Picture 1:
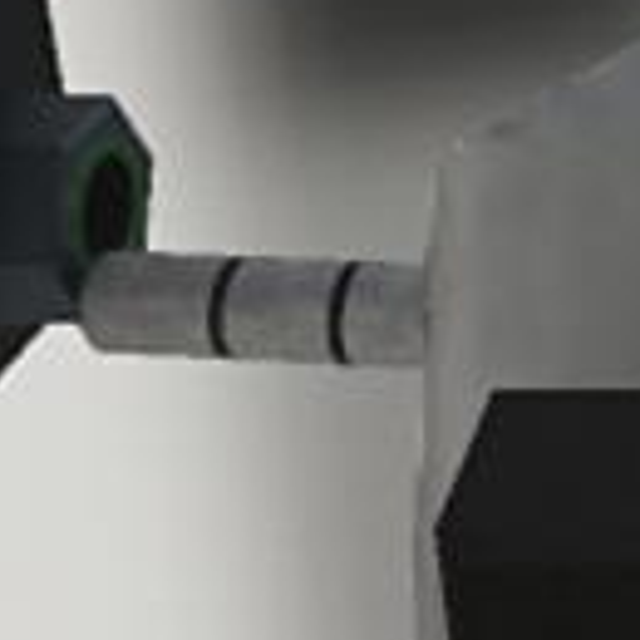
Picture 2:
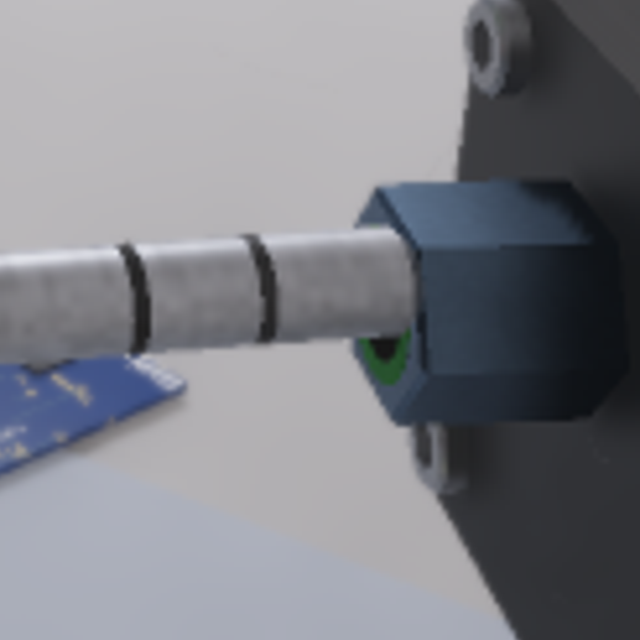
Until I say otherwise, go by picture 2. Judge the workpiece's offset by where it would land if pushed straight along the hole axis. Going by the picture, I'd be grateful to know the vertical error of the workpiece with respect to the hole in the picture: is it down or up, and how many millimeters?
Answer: Up, 1 mm
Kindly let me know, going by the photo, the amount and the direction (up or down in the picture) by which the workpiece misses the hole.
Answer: Up, 1 mm
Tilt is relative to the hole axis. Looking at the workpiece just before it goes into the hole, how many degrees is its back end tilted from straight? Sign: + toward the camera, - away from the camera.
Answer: +3°
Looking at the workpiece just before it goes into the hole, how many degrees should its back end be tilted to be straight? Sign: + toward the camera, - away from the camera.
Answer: -3°
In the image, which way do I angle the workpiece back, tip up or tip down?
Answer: Tip down
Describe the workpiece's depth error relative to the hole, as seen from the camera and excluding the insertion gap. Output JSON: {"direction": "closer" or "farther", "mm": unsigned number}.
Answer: {"direction": "closer", "mm": 6}
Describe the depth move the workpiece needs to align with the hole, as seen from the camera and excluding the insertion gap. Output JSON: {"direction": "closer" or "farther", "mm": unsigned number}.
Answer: {"direction": "farther", "mm": 6}
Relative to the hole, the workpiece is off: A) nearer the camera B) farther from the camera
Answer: A
